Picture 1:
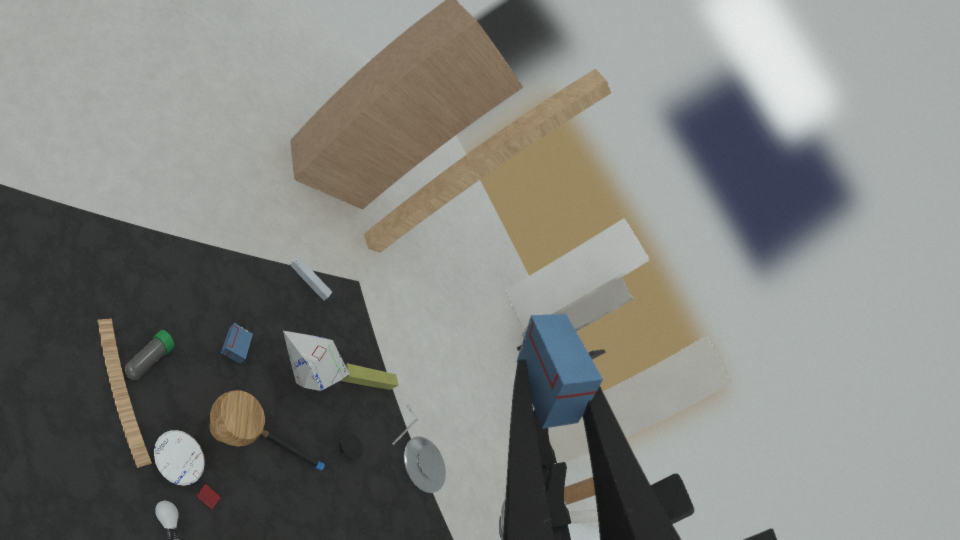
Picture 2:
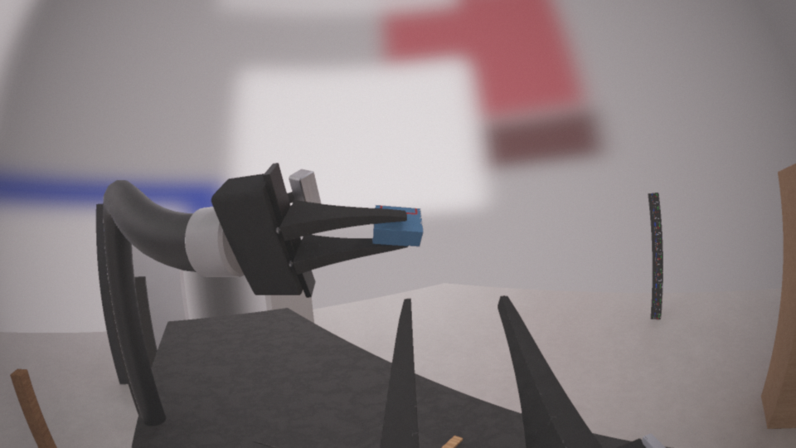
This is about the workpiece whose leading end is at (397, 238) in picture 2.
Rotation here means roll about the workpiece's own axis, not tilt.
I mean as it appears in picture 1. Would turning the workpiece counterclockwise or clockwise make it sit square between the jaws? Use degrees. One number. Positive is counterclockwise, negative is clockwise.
-12
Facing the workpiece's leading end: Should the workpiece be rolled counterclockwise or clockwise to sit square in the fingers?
Counterclockwise
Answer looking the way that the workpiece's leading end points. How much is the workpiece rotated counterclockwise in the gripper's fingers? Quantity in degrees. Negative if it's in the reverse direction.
12
